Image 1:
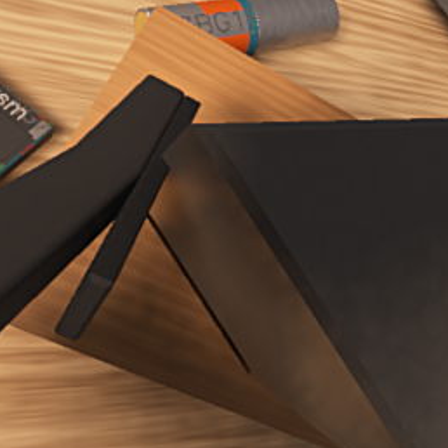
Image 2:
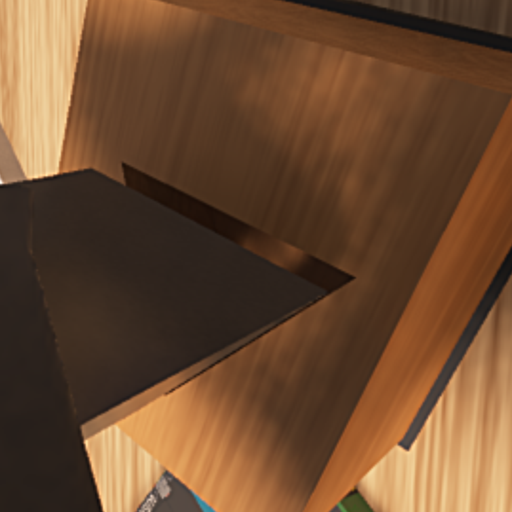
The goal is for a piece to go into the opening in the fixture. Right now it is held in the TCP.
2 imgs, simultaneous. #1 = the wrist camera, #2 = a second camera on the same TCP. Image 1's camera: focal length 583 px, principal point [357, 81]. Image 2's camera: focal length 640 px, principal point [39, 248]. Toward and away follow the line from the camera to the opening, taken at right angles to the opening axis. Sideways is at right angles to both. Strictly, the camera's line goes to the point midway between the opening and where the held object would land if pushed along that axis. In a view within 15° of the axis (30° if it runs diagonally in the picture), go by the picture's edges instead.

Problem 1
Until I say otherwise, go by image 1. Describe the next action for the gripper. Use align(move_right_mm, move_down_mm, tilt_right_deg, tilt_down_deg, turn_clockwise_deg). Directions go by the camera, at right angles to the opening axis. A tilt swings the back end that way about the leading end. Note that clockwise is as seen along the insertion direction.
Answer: align(0.0, 0.0, 0, 0, 0)
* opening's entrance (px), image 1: [242, 243]
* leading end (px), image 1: [250, 243]
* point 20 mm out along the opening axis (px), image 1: [269, 244]
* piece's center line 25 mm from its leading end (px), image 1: [289, 244]
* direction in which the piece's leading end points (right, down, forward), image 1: [-0.41, 0.24, 0.88]
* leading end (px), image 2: [176, 290]
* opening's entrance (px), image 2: [201, 280]
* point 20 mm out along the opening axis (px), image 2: [119, 313]
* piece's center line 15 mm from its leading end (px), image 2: [111, 316]
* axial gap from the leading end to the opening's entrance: 0.66 cm
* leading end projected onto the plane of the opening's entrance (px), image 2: [201, 280]
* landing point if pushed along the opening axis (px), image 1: [242, 243]
